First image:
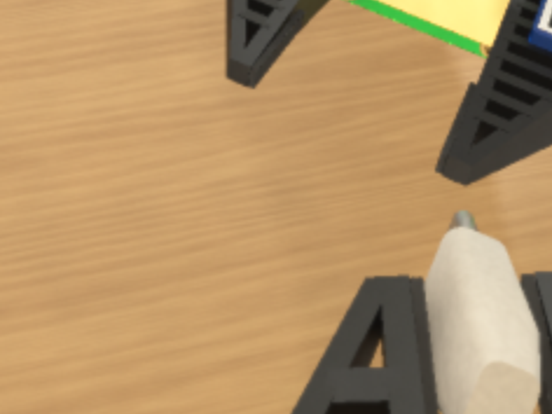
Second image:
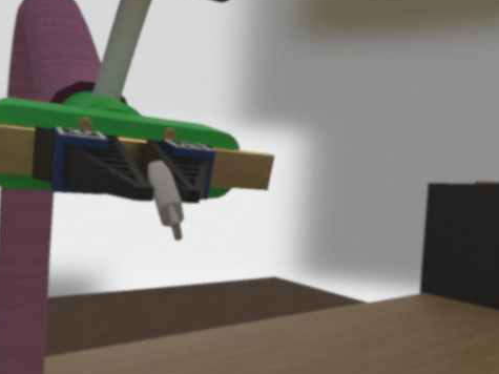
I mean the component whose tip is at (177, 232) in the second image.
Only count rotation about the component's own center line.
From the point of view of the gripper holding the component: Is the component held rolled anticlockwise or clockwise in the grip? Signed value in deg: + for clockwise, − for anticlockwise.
24
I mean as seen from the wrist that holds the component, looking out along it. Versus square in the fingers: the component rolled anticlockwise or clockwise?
clockwise
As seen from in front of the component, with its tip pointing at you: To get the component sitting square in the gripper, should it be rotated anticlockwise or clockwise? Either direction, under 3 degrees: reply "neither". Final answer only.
clockwise
